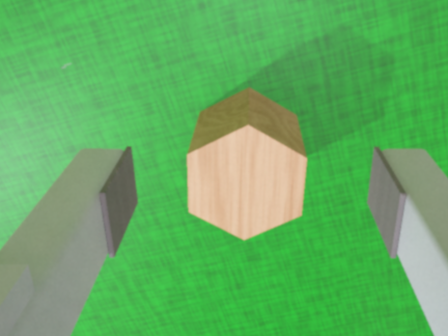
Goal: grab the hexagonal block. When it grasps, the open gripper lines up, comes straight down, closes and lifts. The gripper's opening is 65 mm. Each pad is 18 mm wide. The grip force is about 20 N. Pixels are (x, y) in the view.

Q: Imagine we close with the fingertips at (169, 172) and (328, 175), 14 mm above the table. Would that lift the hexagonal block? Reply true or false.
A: true
